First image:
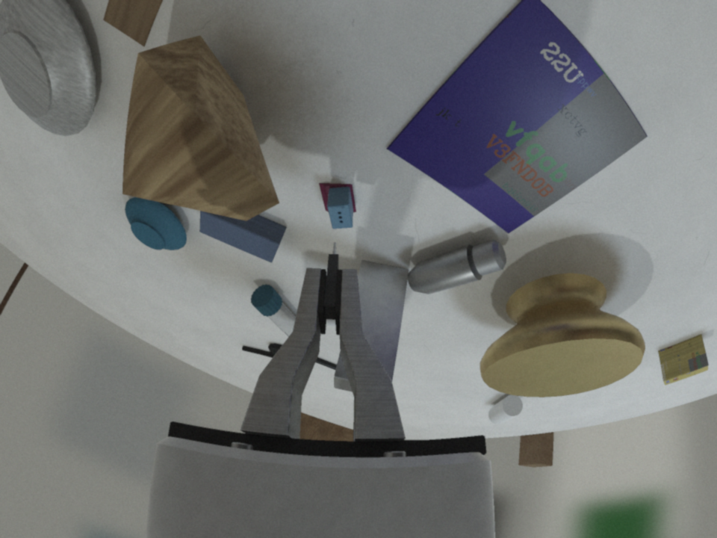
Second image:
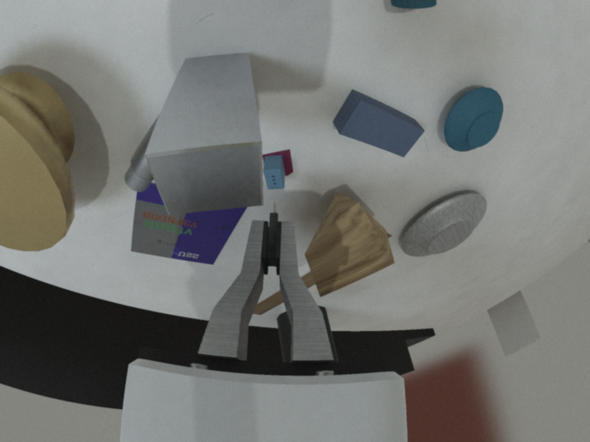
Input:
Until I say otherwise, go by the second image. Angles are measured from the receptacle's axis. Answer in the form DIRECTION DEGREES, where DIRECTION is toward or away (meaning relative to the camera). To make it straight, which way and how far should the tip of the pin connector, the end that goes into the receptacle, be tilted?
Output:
away 2

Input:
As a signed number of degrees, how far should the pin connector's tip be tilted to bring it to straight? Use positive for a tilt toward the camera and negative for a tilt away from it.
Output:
-2°

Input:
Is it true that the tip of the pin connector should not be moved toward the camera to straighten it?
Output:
Yes

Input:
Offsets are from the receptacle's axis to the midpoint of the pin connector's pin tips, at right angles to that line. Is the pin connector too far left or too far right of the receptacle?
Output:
right
